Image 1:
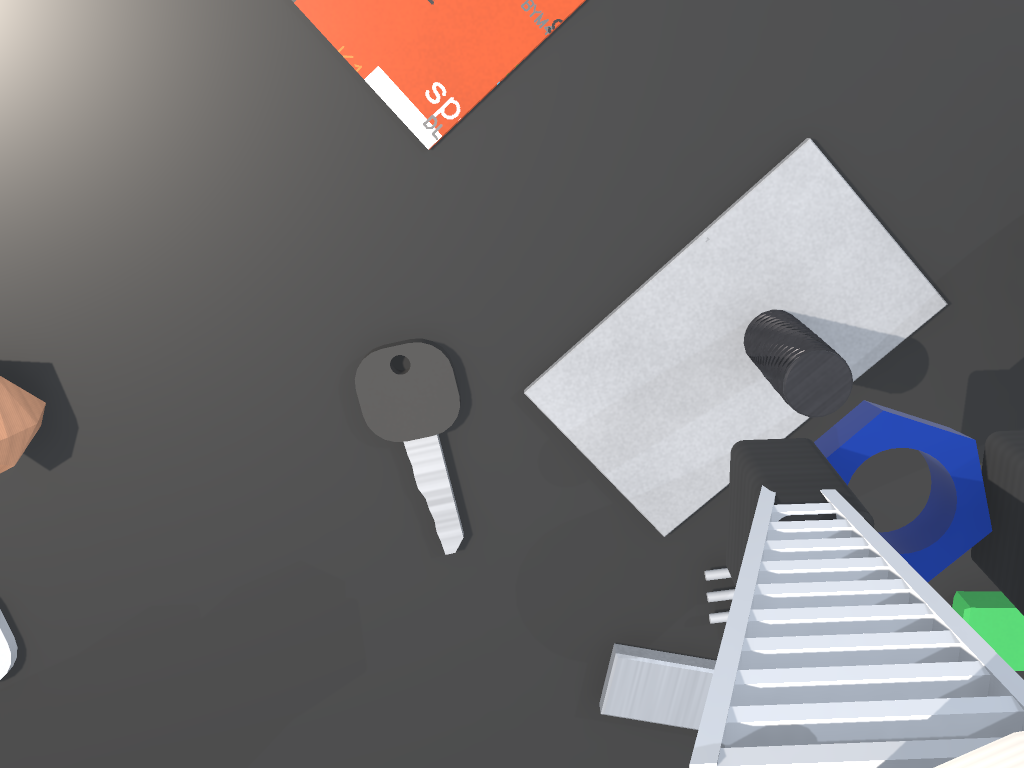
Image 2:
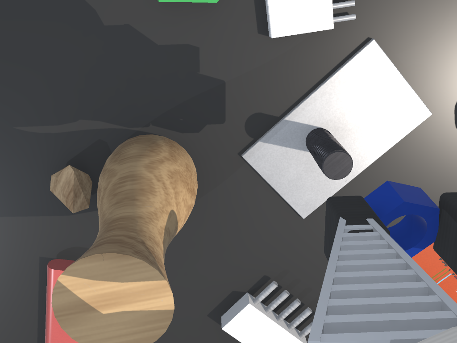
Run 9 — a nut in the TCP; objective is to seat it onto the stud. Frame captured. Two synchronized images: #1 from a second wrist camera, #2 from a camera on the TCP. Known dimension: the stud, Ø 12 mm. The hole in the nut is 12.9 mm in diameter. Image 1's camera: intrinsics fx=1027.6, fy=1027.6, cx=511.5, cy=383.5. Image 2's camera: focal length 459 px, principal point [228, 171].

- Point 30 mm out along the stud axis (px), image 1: [880, 447]
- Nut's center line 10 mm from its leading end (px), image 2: [403, 233]
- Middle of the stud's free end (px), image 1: [818, 384]
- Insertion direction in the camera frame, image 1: [0.00, -0.29, 0.96]
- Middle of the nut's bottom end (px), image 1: [879, 483]

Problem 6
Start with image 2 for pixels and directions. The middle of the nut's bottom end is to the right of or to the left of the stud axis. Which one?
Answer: Right

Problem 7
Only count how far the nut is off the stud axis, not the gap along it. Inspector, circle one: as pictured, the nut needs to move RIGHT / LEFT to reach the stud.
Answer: Left
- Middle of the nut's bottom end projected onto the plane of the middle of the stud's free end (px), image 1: [796, 391]

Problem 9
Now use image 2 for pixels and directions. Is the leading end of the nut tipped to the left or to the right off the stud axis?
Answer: Left

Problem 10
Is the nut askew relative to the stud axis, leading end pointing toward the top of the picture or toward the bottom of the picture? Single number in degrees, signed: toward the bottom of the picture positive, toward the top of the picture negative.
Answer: -11

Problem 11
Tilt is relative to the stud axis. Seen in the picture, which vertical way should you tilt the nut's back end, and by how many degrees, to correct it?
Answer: Up, 11°
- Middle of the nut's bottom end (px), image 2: [387, 211]
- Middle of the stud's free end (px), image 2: [337, 165]
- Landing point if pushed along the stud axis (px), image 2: [347, 162]
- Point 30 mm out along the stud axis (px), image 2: [363, 200]
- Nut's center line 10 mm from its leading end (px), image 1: [900, 500]

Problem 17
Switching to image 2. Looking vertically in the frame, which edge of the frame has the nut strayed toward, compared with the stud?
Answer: The top edge

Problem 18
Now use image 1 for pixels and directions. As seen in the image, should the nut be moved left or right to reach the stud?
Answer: Right

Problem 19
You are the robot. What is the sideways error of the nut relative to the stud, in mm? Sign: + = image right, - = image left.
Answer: -3.5 mm
